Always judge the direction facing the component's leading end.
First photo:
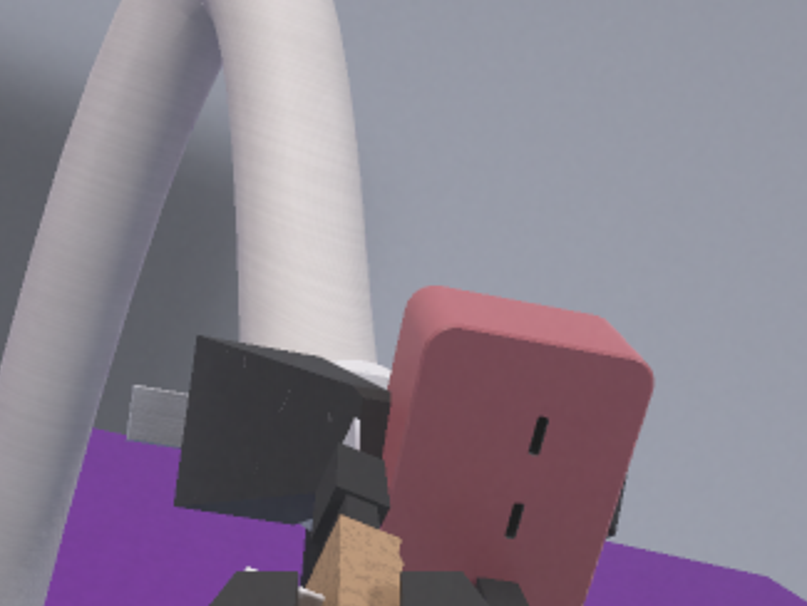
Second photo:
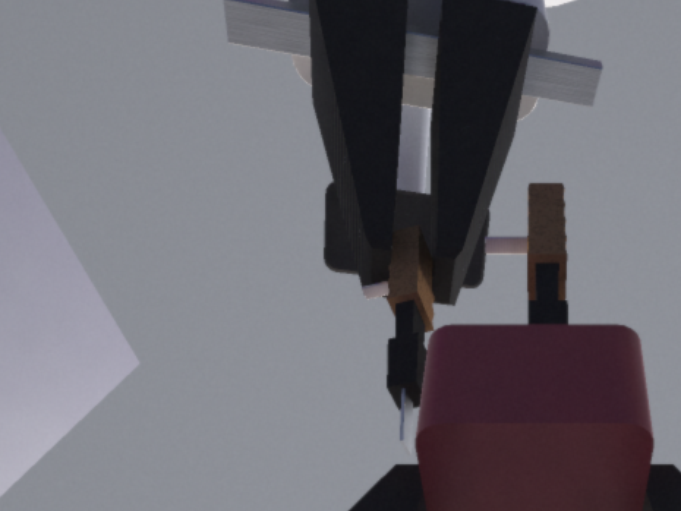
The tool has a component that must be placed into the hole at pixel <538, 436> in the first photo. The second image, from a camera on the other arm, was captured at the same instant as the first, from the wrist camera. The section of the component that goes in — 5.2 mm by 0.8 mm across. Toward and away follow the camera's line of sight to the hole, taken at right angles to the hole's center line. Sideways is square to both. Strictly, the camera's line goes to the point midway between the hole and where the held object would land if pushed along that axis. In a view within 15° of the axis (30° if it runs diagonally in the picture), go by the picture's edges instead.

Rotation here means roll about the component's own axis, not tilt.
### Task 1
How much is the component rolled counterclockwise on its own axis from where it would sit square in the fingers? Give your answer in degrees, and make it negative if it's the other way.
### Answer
23.5
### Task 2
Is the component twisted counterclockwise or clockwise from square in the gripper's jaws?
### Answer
Counterclockwise
